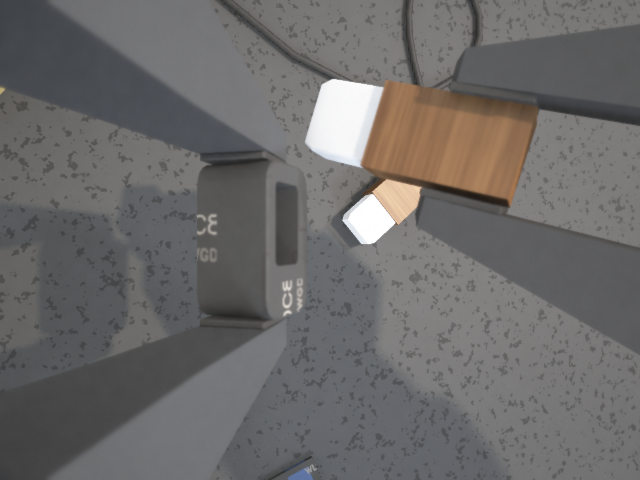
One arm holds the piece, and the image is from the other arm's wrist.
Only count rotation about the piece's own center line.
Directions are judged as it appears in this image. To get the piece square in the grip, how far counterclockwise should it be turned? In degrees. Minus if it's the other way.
9
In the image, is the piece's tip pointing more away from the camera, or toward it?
away
